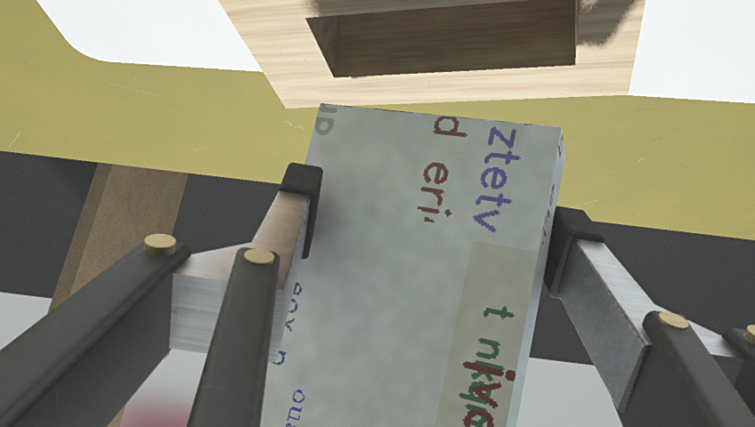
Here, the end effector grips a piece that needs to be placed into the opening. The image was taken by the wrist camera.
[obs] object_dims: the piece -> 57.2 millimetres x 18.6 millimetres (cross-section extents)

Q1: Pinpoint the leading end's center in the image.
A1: [441, 128]
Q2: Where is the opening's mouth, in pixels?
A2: [441, 41]
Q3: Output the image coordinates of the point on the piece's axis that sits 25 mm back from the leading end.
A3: [419, 228]
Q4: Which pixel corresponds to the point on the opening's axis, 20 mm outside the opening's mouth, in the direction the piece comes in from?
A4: [435, 112]
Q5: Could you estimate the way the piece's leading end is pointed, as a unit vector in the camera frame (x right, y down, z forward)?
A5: [0.22, -0.96, 0.17]
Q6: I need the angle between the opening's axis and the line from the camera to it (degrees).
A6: 50°
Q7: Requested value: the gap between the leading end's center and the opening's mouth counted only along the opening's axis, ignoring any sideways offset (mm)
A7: 18.4 mm
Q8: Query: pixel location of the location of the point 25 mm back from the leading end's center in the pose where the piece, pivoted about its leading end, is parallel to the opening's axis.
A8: [433, 223]
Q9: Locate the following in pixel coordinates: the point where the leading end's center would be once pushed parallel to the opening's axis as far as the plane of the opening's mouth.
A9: [447, 66]
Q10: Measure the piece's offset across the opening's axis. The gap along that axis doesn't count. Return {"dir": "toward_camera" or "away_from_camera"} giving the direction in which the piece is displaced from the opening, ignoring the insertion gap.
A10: {"dir": "away_from_camera"}
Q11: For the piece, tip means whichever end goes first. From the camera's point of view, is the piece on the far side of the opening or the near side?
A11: The far side
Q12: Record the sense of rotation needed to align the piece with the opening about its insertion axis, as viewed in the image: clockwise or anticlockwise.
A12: clockwise
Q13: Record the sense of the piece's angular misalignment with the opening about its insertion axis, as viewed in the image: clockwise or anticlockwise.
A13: anticlockwise
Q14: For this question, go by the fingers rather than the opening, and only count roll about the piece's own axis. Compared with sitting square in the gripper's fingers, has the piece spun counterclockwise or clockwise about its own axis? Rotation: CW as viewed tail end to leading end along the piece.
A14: Counterclockwise
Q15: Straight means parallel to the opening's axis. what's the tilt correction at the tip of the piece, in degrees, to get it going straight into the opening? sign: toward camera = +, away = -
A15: -14°
